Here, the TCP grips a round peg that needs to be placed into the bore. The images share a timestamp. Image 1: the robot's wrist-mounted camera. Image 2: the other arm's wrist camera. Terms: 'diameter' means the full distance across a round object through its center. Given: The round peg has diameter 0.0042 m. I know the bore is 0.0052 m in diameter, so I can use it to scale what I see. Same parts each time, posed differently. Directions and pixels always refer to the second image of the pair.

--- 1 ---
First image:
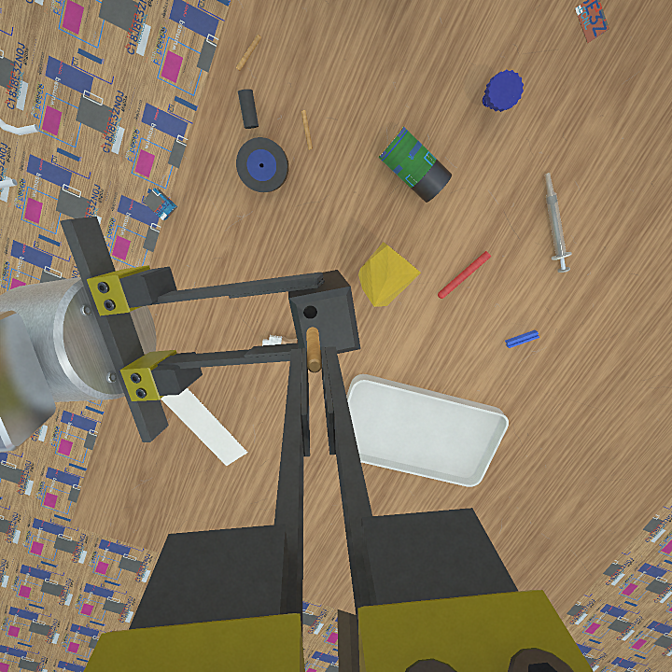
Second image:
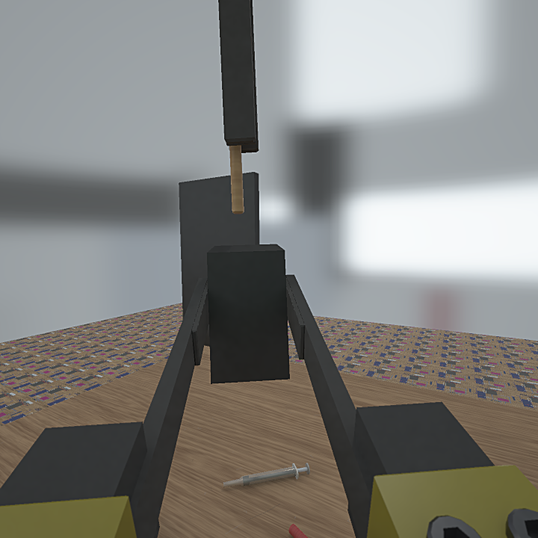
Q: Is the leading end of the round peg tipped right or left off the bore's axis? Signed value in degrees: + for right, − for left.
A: 1
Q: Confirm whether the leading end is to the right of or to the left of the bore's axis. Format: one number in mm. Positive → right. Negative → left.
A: 4.3
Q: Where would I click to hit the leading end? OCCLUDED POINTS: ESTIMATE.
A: (238,213)
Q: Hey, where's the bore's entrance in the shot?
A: (227,246)
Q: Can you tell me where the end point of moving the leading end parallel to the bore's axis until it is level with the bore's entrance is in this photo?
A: (239,246)
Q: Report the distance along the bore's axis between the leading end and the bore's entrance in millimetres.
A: 11.7 mm

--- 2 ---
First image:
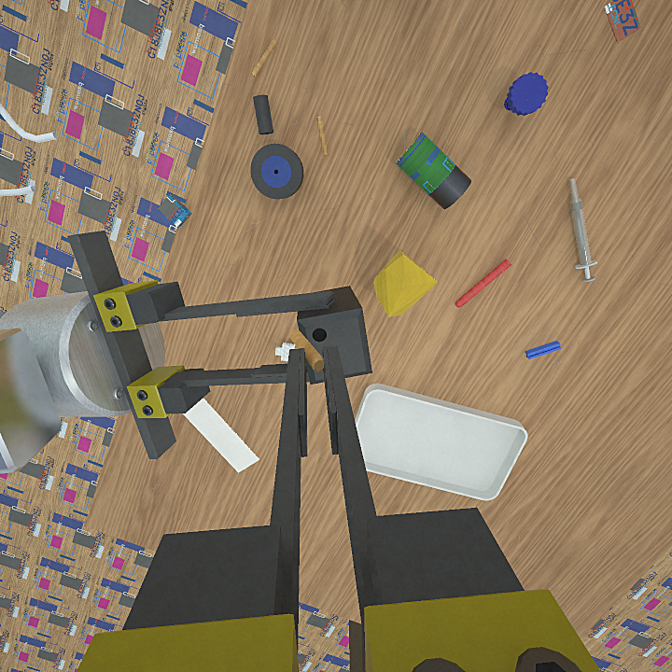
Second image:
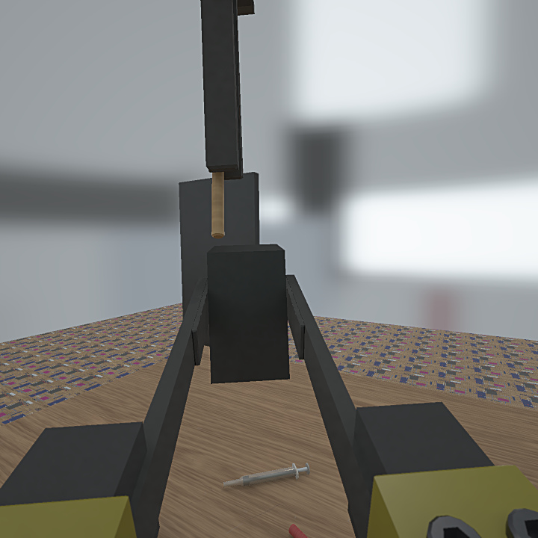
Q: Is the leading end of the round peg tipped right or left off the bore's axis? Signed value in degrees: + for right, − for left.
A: -2
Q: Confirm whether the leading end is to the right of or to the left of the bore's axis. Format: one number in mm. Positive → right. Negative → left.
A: -3.0
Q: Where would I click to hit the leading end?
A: (218,237)
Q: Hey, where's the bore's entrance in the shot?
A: (227,246)
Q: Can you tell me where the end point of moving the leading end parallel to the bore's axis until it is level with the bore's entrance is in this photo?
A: (218,244)
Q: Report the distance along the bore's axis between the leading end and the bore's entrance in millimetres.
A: 2.5 mm
